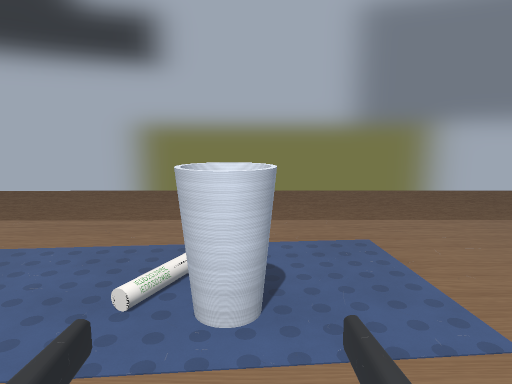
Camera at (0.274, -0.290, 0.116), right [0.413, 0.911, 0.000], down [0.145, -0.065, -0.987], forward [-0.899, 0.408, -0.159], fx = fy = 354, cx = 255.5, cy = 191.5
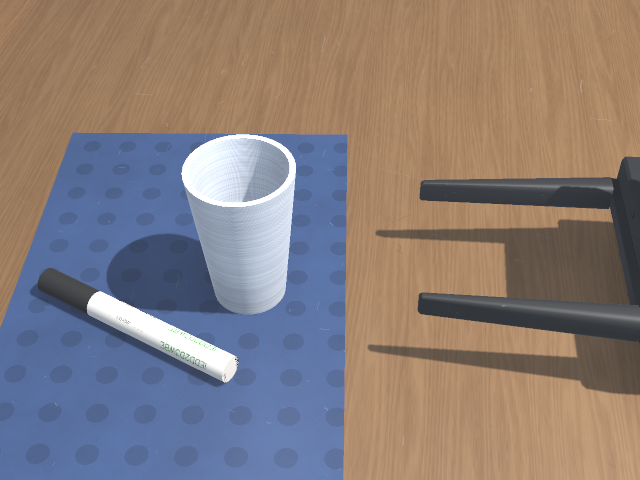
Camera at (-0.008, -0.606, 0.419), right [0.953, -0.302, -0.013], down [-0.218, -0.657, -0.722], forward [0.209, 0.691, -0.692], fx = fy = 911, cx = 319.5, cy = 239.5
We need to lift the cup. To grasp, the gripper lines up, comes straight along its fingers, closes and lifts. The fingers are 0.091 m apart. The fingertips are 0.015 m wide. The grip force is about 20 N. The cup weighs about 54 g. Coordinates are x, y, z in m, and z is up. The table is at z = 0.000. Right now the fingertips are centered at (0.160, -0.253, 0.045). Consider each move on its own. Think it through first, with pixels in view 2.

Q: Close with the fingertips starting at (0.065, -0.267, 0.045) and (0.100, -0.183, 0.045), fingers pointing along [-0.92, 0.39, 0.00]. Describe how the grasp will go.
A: Open fingertips: (269, 296) and (287, 190)
Their height above the table: 0.045 m
Way in: clear.
The fingers overlap it by 0.007 m from their tips.
They meet a corner or a slope.
That's too steep for friction to hold.
Answer: It slips out as the fingers close.

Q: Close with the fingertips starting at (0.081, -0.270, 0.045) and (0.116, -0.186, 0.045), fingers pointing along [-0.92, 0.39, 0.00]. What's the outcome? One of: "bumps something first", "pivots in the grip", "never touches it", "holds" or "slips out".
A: Open fingertips: (298, 292) and (313, 187)
Their height above the table: 0.045 m
Way in: clear.
Between the pads: nothing. They close 0.009 m short of it.
Answer: never touches it

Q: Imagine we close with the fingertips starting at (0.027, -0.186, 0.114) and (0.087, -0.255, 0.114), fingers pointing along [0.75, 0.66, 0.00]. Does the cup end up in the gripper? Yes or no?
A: Open fingertips: (158, 127) and (296, 180)
Their height above the table: 0.114 m
Way in: clear.
Between the pads: nothing. They close 0.010 m to the side of it.
Answer: No

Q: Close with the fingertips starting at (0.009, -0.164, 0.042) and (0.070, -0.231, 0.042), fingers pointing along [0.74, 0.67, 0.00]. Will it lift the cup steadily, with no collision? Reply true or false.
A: Open fingertips: (139, 204) and (262, 254)
Their height above the table: 0.042 m
Way in: a finger hits the cup at (247, 265).
Answer: false
